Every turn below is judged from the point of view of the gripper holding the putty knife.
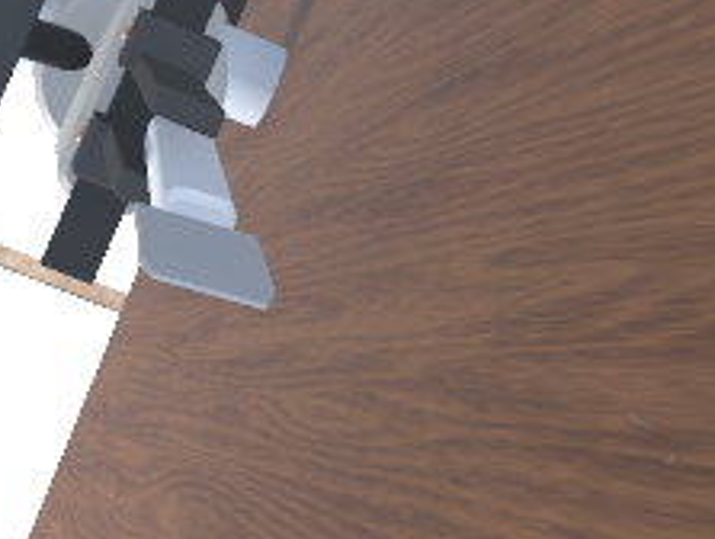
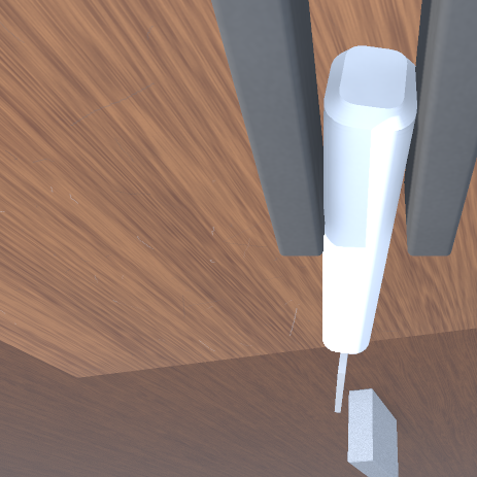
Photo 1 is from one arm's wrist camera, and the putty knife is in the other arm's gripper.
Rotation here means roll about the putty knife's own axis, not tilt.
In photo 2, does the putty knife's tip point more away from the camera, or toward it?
Away

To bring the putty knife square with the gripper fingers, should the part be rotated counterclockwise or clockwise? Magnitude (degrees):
Counterclockwise, 6 degrees

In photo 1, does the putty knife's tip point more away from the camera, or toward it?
Toward

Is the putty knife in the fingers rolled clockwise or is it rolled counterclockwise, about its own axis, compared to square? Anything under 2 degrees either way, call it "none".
Clockwise
